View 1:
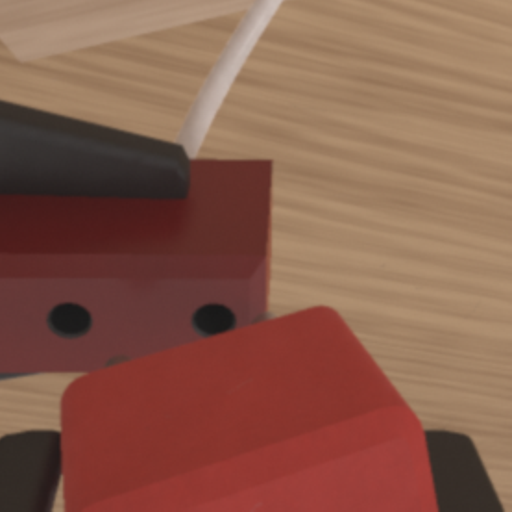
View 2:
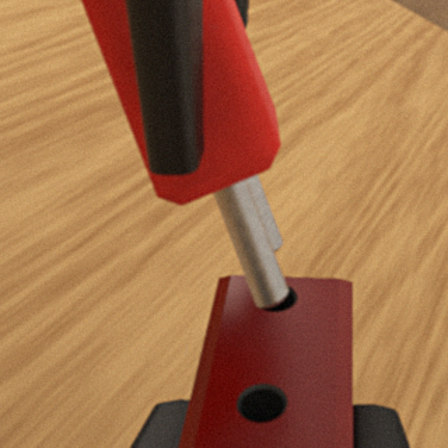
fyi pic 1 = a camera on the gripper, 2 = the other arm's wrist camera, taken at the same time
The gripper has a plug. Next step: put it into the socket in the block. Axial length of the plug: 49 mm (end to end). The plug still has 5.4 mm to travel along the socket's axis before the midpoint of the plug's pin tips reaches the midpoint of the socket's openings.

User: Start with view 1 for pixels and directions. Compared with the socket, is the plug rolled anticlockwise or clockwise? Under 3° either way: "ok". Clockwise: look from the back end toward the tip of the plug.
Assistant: Anticlockwise
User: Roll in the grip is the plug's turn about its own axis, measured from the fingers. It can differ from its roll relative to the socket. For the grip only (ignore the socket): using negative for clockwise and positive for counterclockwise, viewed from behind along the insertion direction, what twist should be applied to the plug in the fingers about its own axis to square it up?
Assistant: -12.0°
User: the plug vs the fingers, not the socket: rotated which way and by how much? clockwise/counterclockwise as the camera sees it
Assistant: counterclockwise, 12.0°
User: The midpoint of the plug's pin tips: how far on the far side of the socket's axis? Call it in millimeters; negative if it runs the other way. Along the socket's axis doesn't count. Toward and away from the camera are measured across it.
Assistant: -1.6
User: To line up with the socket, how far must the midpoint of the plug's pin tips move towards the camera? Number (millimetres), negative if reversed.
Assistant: -1.6
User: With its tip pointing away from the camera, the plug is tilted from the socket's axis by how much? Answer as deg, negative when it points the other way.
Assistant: +25.6
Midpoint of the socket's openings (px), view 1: (141,321)
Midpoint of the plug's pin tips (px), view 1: (193,348)
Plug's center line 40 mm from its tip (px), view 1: (248,501)
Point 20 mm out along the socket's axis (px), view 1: (116,447)
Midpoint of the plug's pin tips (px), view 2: (272,273)
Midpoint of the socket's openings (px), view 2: (269,345)
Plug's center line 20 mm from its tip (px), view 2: (219,137)
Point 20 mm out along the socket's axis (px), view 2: (273,209)
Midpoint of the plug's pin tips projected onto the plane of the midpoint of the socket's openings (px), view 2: (271,307)
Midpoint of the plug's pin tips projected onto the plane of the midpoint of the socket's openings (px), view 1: (197,318)
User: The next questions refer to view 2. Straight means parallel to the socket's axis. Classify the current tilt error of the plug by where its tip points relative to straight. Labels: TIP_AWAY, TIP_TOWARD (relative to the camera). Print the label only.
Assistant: TIP_TOWARD
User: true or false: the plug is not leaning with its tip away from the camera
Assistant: true
